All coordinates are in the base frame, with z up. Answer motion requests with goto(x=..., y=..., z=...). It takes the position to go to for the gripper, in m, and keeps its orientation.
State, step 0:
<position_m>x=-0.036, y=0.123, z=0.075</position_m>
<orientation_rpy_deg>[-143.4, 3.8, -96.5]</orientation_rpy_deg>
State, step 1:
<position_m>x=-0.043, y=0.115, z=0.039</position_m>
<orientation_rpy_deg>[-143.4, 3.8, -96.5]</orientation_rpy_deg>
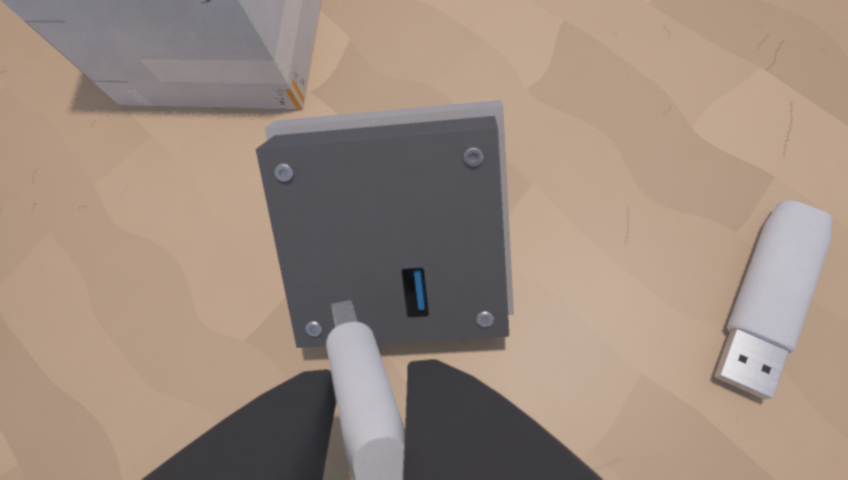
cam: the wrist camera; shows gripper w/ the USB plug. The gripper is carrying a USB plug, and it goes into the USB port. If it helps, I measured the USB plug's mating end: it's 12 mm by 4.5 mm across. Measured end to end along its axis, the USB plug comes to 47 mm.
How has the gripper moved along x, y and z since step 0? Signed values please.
x=-0.007, y=-0.008, z=-0.036
